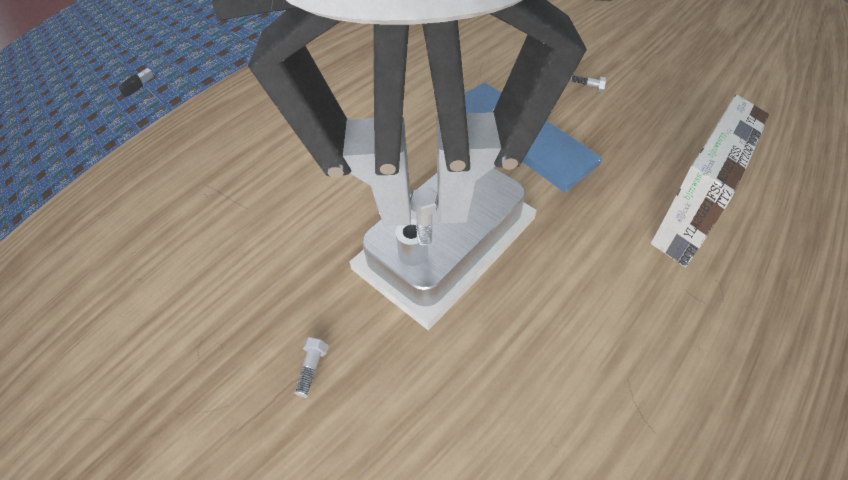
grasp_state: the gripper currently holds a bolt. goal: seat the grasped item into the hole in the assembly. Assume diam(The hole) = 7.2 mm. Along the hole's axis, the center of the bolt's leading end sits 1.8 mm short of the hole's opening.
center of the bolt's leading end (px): [424, 239]
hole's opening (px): [411, 231]
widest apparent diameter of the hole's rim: 18 px
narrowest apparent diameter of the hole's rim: 14 px
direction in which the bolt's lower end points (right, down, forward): [0.01, 0.61, 0.79]
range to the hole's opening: 18.6 cm
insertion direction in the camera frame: [0.03, 0.60, 0.80]
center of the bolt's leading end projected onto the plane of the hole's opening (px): [424, 242]
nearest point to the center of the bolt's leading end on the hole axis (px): [411, 228]

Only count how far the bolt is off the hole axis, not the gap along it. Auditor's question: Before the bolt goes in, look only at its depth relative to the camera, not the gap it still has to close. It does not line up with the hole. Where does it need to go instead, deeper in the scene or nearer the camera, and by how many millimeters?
Deeper in the scene, 5.8 mm

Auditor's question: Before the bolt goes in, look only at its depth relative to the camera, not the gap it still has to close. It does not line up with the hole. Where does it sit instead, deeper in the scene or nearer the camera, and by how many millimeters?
Nearer the camera, 5.8 mm

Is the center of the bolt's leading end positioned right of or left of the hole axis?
right

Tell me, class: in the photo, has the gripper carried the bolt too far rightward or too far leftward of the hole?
It has carried it too far rightward.
